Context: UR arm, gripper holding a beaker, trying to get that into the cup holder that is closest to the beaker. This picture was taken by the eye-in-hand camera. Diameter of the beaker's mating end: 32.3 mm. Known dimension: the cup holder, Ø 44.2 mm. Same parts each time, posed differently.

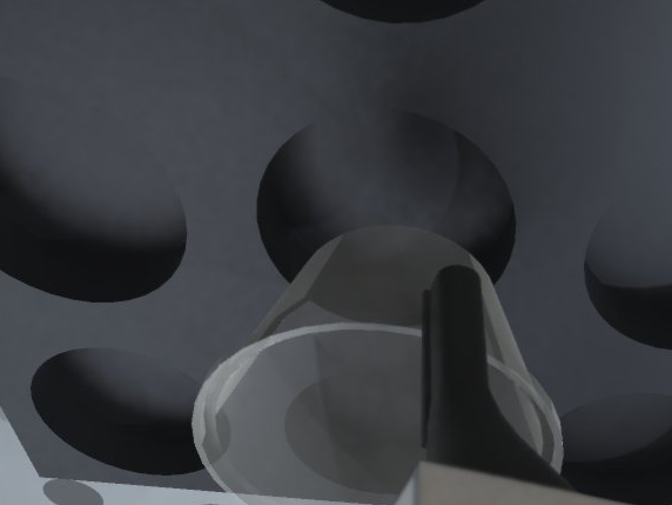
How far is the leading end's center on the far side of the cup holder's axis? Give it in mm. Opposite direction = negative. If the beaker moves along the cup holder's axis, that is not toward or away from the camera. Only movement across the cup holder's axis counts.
4.1

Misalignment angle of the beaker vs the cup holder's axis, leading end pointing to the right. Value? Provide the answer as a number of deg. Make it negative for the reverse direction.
0

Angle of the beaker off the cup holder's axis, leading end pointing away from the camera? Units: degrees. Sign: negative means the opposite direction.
0
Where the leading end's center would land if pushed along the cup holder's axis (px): (404, 254)
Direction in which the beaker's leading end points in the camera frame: [0.06, -0.72, 0.69]

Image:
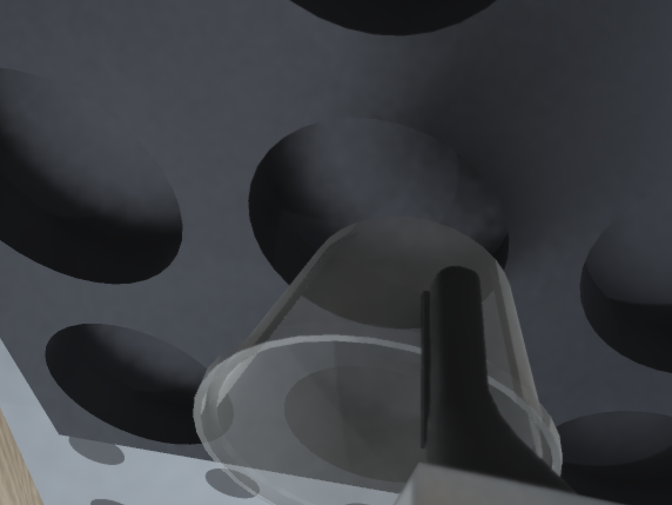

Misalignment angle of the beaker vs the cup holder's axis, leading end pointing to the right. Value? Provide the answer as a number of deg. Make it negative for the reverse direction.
-2

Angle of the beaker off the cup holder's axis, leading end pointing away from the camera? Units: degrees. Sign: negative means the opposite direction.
0
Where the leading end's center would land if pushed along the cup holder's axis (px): (422, 250)
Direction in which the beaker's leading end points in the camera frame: [0.14, -0.77, 0.62]

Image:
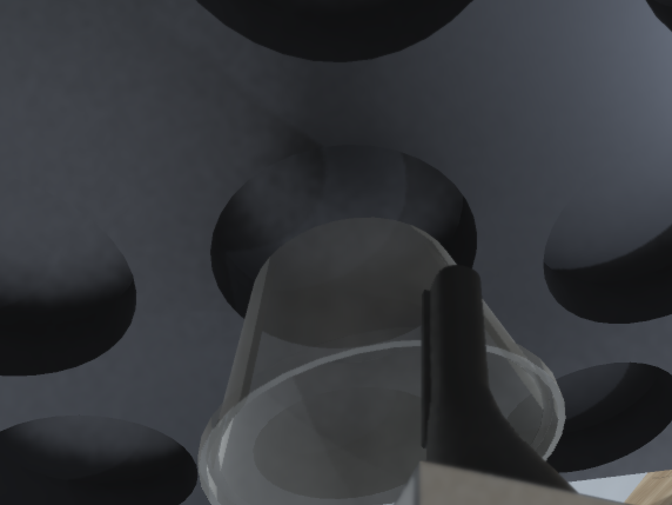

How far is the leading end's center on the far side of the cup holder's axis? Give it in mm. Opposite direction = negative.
-0.7

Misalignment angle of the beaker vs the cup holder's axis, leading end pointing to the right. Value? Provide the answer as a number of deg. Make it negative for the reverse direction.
-2

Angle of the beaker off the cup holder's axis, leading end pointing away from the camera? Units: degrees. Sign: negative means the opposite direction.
-2
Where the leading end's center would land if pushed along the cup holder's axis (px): (349, 256)
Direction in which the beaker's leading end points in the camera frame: [-0.20, -0.78, 0.59]

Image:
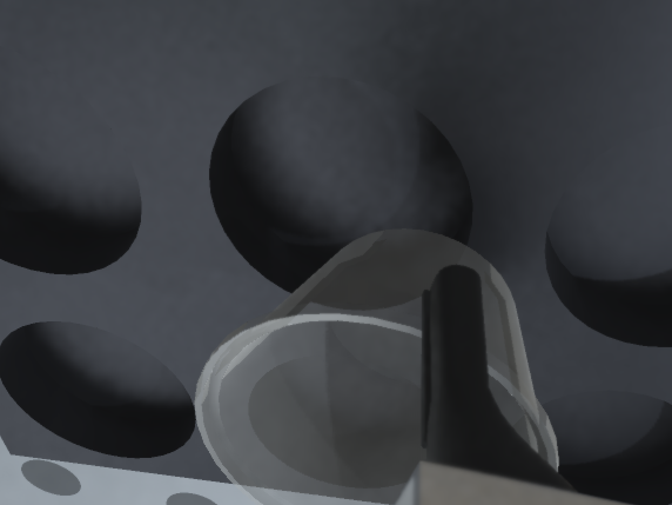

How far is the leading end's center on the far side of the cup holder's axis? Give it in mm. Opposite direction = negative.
6.2

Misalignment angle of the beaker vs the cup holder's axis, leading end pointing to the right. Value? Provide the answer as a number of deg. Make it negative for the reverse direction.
5
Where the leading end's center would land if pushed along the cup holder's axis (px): (426, 264)
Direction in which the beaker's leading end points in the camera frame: [0.19, -0.69, 0.70]

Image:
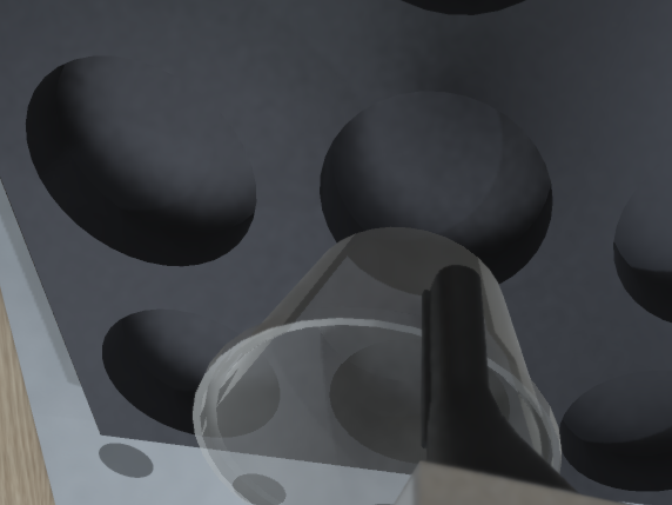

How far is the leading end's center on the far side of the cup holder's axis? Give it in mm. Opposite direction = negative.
1.5

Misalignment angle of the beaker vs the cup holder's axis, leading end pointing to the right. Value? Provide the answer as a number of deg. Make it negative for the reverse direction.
0

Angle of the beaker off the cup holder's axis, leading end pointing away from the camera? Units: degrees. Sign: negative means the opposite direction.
-1
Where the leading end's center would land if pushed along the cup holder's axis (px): (426, 210)
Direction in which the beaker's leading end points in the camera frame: [0.12, -0.71, 0.70]

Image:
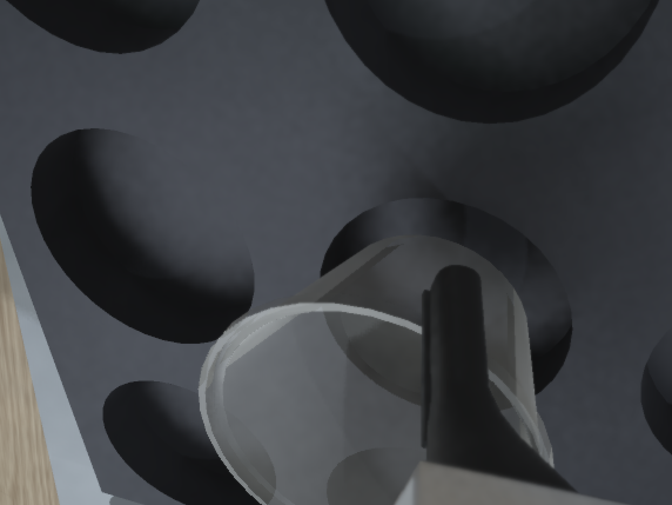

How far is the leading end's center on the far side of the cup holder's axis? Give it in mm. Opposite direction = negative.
-2.0

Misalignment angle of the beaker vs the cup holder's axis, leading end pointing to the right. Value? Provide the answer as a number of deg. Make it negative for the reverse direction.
0

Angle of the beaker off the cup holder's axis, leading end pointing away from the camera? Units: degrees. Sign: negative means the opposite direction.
0
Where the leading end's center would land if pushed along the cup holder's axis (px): (437, 305)
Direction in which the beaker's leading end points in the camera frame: [0.28, -0.64, 0.72]
